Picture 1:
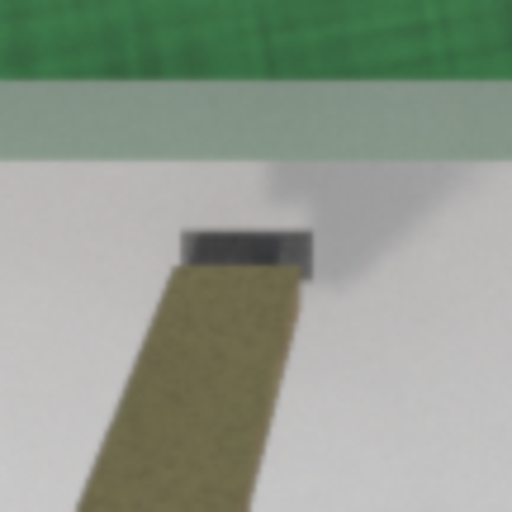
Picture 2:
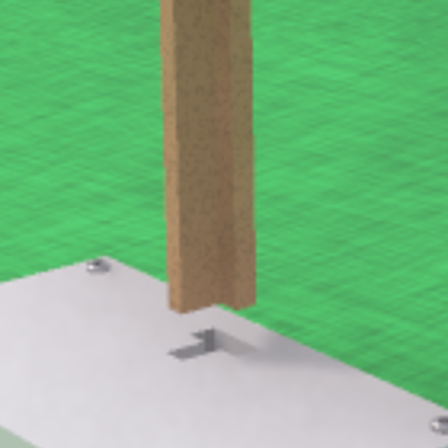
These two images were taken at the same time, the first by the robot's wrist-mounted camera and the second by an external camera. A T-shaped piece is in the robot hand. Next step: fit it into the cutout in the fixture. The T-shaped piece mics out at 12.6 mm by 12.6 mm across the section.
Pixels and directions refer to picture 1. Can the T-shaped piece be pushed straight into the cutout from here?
Yes. It's lined up and straight, so push it straight in.
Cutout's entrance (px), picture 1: [247, 296]
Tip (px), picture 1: [236, 329]
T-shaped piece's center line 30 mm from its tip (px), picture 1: [193, 470]
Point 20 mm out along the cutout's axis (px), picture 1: [221, 379]
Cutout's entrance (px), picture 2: [205, 347]
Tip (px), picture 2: [204, 304]
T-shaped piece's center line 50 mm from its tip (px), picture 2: [198, 24]
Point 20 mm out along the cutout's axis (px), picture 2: [203, 239]
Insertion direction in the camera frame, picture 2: [0.08, 0.93, 0.35]
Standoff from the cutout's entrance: 8.1 mm
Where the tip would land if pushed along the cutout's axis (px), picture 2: [205, 347]
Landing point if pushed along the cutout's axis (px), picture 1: [246, 297]

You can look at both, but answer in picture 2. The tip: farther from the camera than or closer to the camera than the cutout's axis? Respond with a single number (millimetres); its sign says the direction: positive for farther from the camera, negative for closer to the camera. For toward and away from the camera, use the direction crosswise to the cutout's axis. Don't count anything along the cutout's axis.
0.0
